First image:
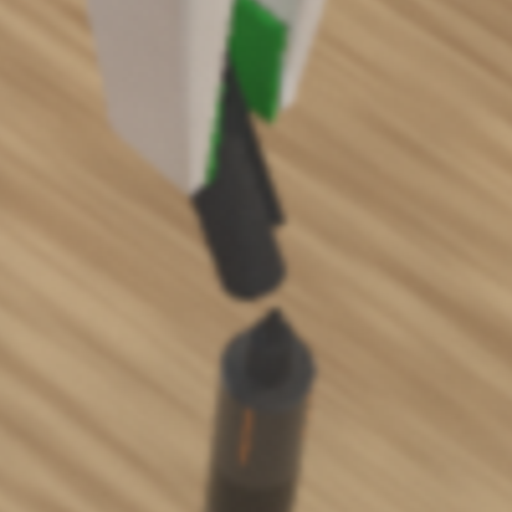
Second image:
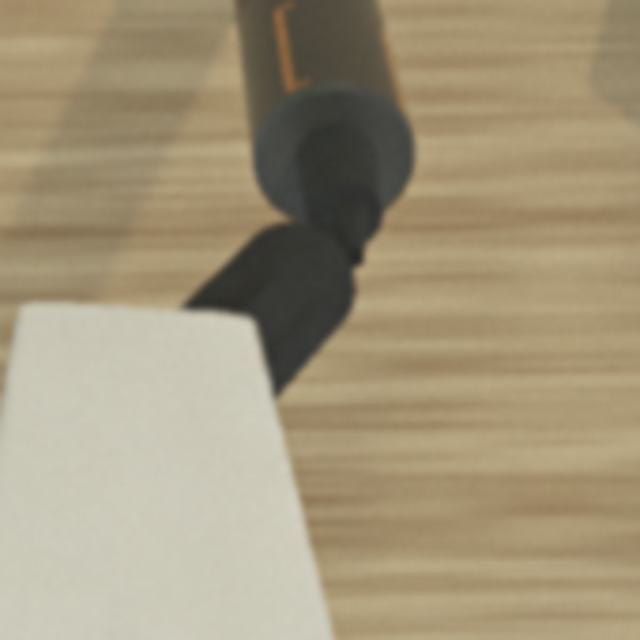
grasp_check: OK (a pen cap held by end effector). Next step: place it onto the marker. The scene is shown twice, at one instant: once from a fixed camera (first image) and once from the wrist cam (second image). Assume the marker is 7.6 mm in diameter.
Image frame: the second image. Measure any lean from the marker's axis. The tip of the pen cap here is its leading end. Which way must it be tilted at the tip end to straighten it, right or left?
left

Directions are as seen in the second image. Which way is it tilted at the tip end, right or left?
right

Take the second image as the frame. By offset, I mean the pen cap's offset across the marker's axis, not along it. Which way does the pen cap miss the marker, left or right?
left

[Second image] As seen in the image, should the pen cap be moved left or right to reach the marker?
Right

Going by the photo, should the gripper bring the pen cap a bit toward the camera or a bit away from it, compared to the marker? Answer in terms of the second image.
A bit away from the camera, 1.3 mm.

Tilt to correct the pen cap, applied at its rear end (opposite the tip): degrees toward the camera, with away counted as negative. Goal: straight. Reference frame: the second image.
-9°

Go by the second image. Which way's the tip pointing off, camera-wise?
Away from the camera.
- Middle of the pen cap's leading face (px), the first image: [254, 278]
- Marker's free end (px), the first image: [275, 312]
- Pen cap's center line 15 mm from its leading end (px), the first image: [230, 208]
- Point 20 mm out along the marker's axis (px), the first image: [283, 253]
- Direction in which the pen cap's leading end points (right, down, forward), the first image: [0.28, 0.76, 0.59]
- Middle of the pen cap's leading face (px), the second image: [298, 278]
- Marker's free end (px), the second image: [352, 257]
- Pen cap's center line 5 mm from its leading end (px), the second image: [276, 302]
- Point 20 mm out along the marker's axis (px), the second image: [375, 379]
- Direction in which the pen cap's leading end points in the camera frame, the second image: [0.43, -0.35, 0.83]
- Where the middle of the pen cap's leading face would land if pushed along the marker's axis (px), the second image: [295, 252]
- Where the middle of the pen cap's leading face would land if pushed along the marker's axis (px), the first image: [252, 291]

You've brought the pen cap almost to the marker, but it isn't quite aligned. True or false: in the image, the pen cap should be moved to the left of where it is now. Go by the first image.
False
